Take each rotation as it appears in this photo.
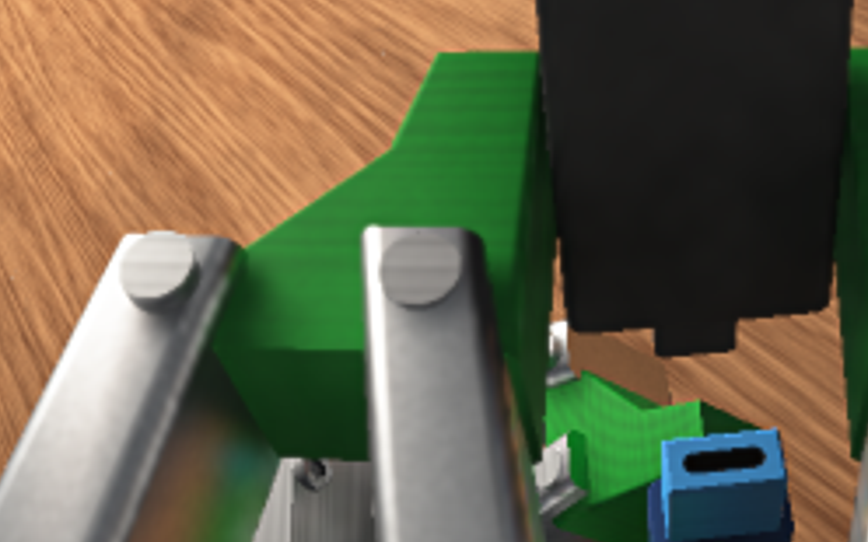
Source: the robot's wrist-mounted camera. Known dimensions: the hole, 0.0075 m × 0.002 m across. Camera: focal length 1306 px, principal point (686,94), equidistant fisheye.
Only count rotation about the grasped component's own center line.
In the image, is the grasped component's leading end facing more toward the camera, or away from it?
Away
